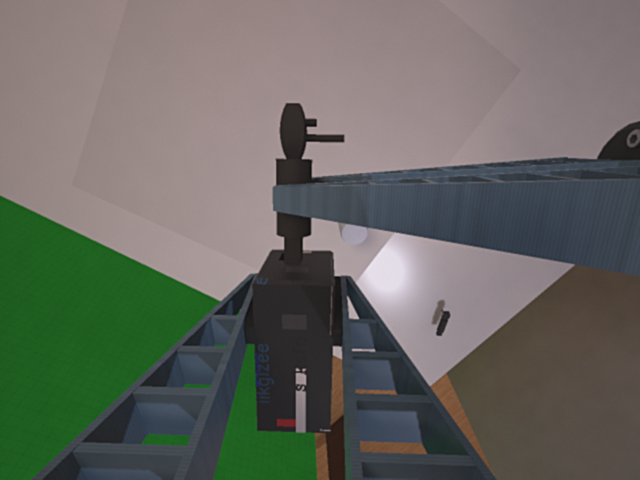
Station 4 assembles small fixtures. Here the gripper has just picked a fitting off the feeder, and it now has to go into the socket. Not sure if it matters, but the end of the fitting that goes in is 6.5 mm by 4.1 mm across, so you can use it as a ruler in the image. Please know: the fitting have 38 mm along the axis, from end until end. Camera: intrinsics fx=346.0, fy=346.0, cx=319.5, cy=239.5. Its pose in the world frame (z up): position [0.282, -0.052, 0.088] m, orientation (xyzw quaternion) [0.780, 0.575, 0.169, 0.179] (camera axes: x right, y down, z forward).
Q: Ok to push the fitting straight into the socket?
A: No. Shift the fitting 1.3 mm to the left and 9.3 mm away from the viewer. Then push it straight in.
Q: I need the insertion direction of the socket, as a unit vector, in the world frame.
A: [0.92, -0.31, 0.23]
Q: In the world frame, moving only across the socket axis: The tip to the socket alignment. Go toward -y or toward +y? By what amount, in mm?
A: -y, 2.1 mm
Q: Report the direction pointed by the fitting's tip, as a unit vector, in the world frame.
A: [0.92, -0.31, 0.26]
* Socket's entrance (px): [289, 256]
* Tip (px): [293, 261]
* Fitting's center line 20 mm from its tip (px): [294, 183]
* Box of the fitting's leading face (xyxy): [284, 257, 303, 265]
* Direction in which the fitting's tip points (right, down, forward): [-0.02, 0.97, 0.23]
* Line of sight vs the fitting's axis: 73 deg
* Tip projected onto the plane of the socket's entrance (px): [293, 267]
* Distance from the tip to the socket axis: 9.4 mm
